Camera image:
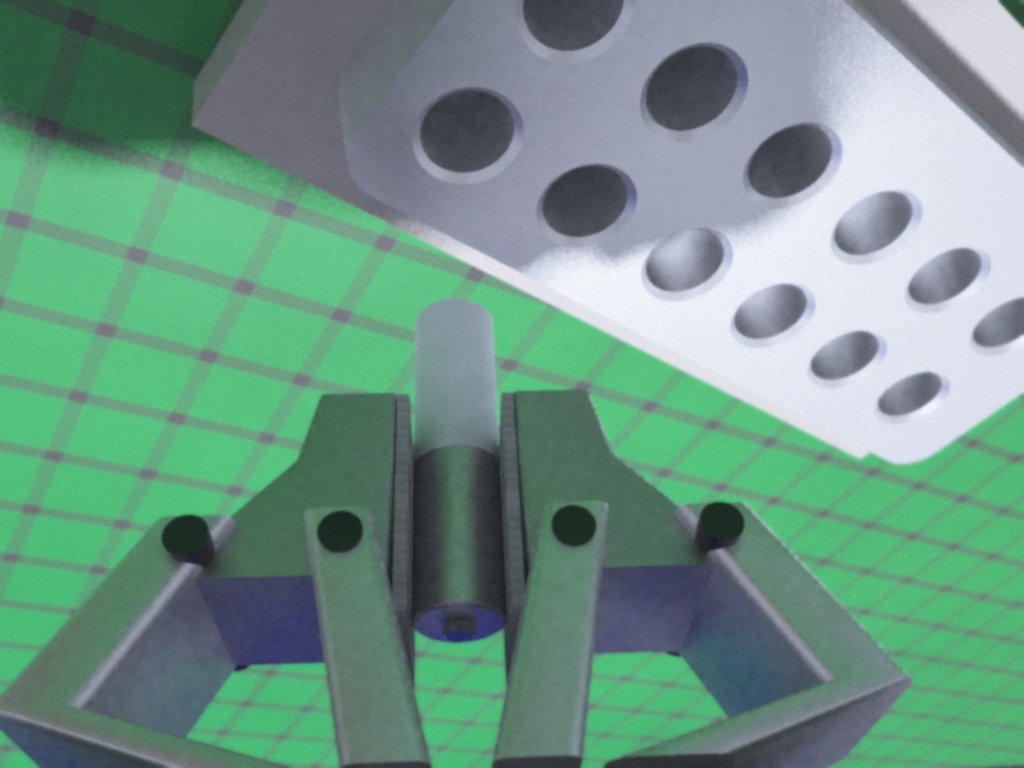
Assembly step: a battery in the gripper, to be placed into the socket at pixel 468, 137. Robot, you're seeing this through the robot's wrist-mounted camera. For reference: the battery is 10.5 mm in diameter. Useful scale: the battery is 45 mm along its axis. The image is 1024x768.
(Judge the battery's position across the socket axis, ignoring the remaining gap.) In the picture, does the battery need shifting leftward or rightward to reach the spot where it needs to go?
It needs shifting rightward.

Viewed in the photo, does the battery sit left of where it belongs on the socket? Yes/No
Yes

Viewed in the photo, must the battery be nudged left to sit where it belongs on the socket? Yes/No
No

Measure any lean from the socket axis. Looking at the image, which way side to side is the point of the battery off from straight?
Right

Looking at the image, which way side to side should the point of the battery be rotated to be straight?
Left

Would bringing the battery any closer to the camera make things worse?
No

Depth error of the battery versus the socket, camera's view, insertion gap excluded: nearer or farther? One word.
farther

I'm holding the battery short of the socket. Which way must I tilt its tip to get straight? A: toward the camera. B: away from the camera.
B

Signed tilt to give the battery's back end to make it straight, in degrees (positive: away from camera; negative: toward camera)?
-3°
